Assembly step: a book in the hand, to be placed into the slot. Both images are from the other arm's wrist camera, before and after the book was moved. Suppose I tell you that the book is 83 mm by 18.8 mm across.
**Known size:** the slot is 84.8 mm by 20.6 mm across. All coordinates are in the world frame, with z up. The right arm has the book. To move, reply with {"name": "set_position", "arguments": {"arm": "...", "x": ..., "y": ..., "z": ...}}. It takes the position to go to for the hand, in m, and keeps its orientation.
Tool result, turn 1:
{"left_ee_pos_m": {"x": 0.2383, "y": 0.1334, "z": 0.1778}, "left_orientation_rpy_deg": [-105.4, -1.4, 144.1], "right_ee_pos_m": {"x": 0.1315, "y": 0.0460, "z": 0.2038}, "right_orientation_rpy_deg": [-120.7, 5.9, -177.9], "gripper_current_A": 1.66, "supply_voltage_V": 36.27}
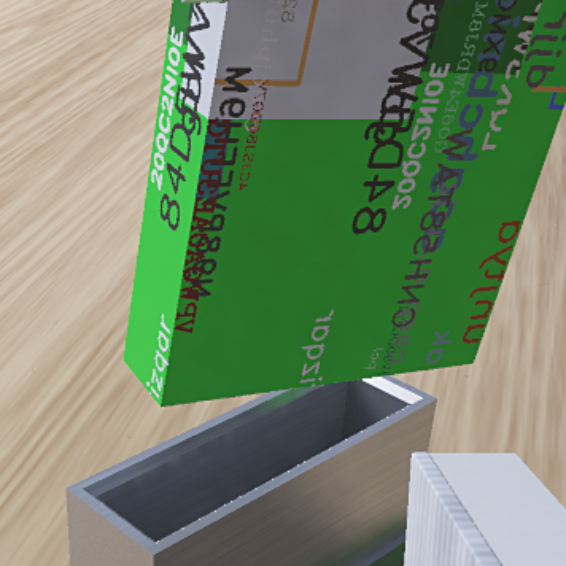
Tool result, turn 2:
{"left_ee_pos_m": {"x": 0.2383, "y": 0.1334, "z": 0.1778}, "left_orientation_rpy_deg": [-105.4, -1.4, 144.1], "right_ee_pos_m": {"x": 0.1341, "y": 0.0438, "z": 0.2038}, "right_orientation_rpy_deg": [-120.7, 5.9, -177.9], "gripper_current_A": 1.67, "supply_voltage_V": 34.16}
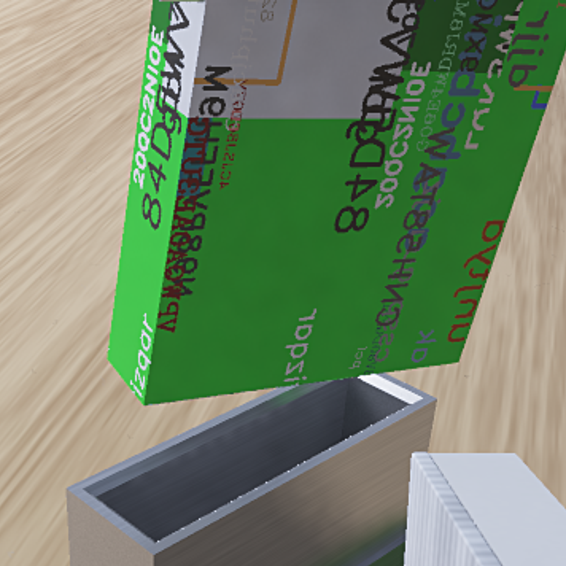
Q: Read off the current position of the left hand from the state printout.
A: {"x": 0.2383, "y": 0.1334, "z": 0.1778}
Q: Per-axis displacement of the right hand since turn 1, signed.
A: {"x": 0.0026, "y": -0.0022, "z": 0.0000}
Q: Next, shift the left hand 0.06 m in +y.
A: {"name": "set_position", "arguments": {"arm": "left", "x": 0.2383, "y": 0.1934, "z": 0.1778}}
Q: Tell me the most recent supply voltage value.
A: 34.16 V
